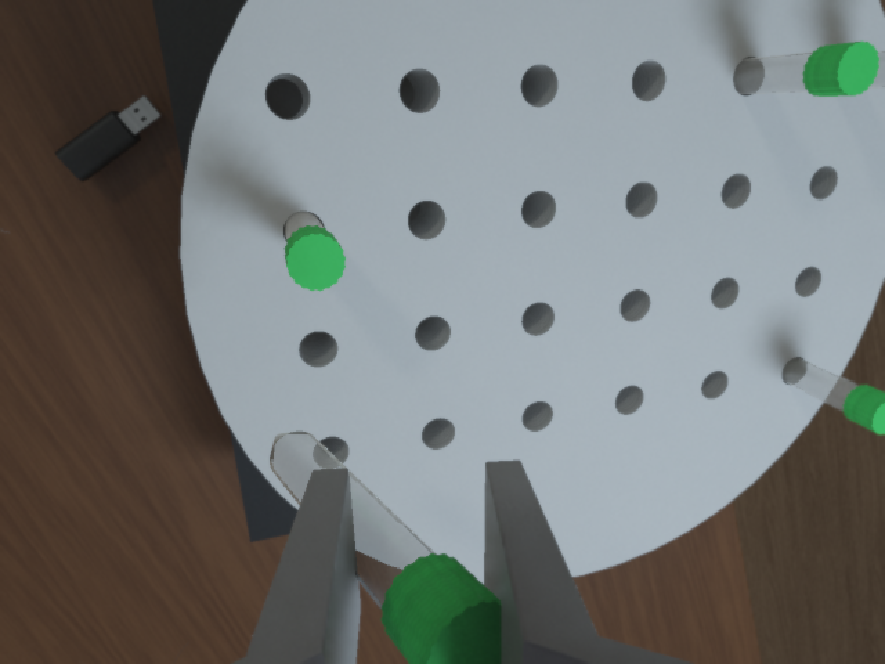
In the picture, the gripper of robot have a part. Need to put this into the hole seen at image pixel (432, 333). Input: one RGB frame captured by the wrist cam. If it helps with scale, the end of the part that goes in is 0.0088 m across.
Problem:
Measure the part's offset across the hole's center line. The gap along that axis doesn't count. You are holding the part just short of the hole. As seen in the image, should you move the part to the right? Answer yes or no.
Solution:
Yes
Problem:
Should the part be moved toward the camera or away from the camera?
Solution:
away from the camera
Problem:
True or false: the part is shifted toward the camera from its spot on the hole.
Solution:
True
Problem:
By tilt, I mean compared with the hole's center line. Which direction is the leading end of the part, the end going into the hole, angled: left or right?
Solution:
left
